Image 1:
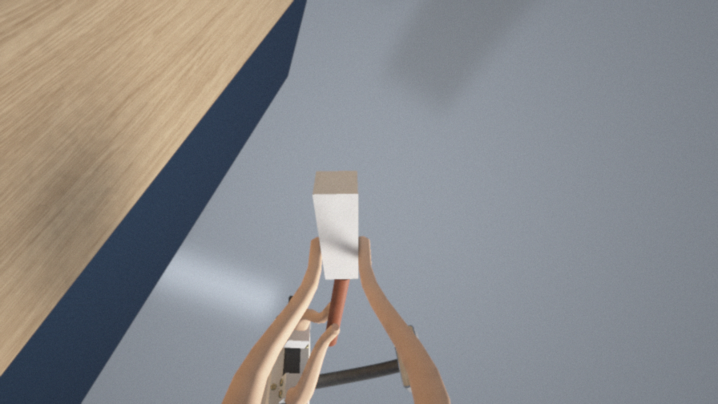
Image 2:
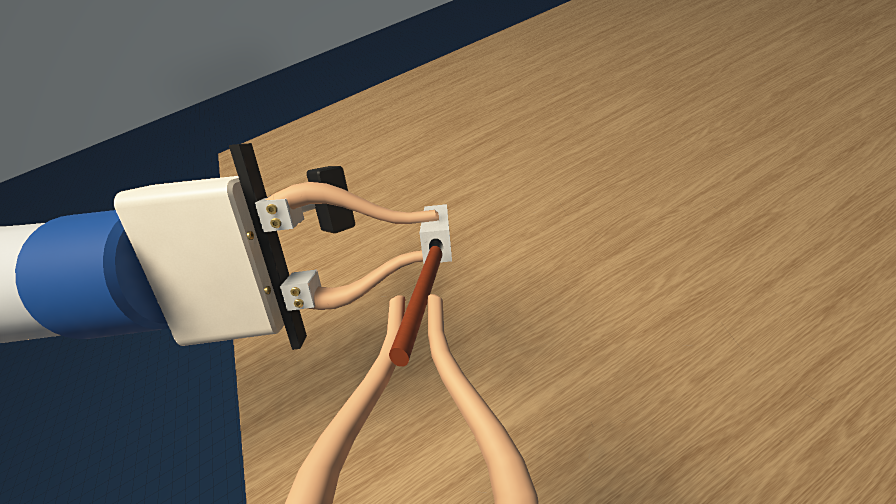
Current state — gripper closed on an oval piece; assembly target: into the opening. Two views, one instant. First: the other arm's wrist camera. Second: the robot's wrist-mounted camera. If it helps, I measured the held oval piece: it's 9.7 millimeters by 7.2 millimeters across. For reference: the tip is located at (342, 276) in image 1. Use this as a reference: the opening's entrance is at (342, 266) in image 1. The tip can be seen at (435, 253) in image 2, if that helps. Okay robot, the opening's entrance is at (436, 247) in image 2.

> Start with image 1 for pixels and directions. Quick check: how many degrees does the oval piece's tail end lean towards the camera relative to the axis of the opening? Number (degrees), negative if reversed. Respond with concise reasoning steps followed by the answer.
Tip at (342, 276)
30 mm back along its center line: (336, 307)
If it were straight, that would be at (344, 299)
The difference has a component of 7.4 px towards the camera
At about 1.38 px/mm, that's 7.4 / 1.38 = 5.4 mm
Its tail end leans asin(5.4 / 30) = 10° that way, so its tip points away from the camera
Answer: 10

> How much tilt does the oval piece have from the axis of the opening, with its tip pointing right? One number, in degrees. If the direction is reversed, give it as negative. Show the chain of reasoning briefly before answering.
Tip at (342, 276)
30 mm back along its center line: (336, 307)
If it were straight, that would be at (344, 299)
The difference has a component of 8.1 px left
At about 1.45 px/mm, that's 8.1 / 1.45 = 5.6 mm
Its tail end leans asin(5.6 / 30) = 11° that way, so its tip points right
Answer: 11

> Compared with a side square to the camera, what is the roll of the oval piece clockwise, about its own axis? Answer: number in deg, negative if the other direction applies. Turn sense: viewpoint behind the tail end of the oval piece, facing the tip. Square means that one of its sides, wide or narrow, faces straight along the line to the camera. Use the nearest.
11

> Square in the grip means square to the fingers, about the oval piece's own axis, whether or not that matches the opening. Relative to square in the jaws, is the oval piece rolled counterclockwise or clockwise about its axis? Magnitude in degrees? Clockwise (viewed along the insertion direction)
3 deg counterclockwise

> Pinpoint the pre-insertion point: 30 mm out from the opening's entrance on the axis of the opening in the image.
(343, 292)

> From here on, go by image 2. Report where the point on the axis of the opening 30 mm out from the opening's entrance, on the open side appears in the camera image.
(435, 268)

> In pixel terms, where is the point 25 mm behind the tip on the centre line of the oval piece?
(426, 281)

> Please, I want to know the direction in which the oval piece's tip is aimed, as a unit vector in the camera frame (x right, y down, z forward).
[0.16, -0.52, 0.84]

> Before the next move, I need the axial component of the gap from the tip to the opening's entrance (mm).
10.0

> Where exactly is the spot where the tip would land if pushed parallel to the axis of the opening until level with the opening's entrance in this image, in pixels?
(436, 247)

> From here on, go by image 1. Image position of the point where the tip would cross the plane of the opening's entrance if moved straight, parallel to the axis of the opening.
(342, 266)

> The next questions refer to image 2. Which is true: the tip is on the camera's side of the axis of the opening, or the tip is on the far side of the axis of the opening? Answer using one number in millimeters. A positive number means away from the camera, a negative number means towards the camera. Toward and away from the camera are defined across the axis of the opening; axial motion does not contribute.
0.0
